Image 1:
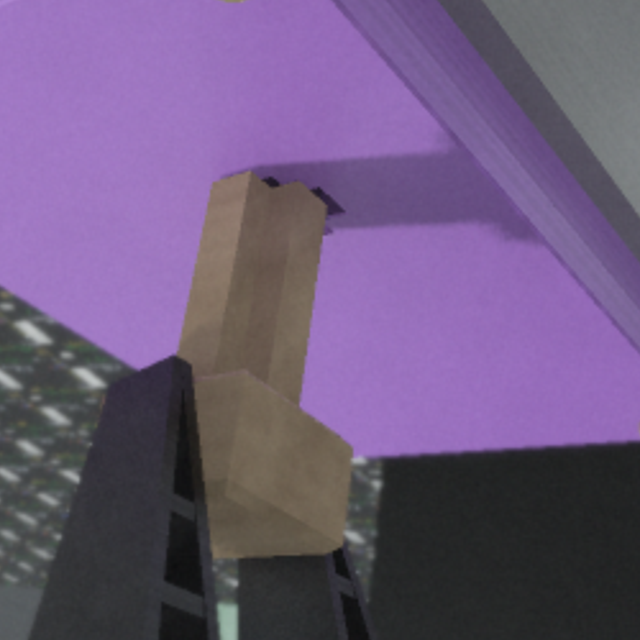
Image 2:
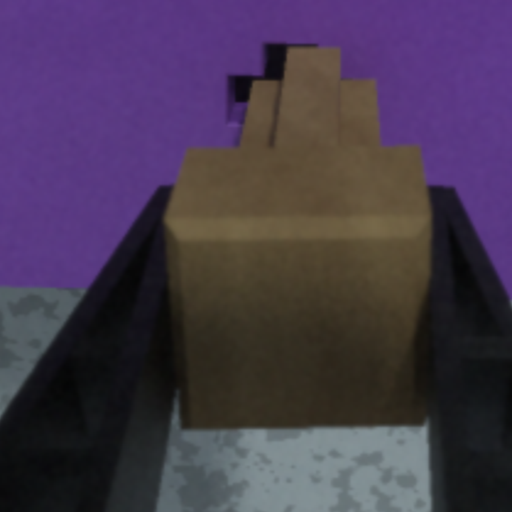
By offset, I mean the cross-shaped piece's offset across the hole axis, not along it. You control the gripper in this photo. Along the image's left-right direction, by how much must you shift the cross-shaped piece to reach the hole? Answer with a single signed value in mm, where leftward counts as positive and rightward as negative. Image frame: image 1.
-2.0 mm
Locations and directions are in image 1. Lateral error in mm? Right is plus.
-2.0 mm
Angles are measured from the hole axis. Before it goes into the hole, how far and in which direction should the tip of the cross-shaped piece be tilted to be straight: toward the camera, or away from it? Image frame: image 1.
2° toward the camera
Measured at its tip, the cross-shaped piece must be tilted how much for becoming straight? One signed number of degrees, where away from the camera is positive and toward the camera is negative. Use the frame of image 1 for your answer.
-2°
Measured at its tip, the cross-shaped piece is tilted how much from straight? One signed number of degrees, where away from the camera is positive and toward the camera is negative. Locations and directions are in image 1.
+2°
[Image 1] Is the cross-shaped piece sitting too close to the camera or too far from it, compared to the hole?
Too close
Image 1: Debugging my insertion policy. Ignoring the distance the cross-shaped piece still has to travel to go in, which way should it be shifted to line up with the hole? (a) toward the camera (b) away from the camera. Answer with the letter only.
b
